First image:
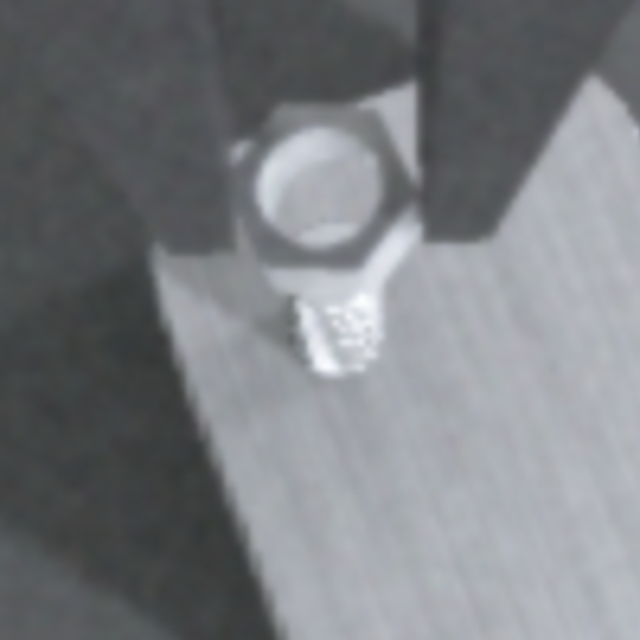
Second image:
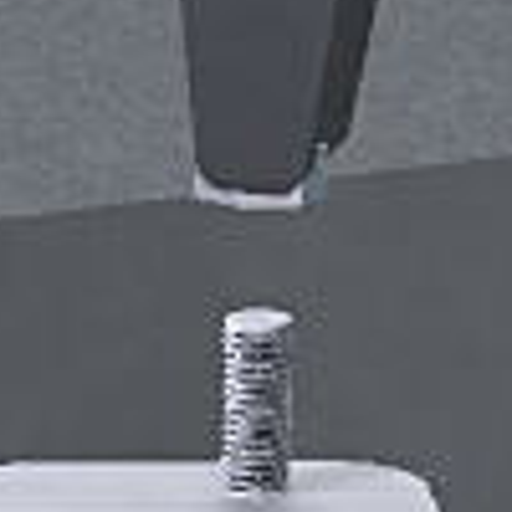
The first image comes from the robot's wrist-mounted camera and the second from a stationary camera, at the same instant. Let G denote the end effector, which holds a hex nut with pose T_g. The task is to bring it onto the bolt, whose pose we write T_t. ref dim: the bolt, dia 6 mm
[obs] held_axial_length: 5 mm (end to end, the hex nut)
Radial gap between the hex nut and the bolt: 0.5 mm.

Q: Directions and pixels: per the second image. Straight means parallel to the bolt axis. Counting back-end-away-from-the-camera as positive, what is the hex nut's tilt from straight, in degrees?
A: 7.7 degrees
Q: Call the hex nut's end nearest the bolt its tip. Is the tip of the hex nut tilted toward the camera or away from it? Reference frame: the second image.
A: toward
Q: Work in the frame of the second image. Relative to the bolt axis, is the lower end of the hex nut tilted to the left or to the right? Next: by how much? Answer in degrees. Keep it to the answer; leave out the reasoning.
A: Left, 1.9°
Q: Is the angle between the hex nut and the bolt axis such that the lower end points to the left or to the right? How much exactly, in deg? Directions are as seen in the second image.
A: Left, 1.9°
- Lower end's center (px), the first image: (333, 214)
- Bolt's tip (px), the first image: (332, 264)
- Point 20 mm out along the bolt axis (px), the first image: (326, 155)
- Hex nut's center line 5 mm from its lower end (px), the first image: (320, 187)
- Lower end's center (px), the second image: (258, 202)
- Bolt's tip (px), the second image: (258, 317)
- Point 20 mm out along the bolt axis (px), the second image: (261, 86)
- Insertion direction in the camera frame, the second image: [0.02, 0.97, 0.24]
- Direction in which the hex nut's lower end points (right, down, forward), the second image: [-0.03, 0.99, 0.11]
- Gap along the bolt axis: 10.1 mm
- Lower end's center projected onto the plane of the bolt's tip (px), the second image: (256, 318)
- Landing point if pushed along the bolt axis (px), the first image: (336, 266)
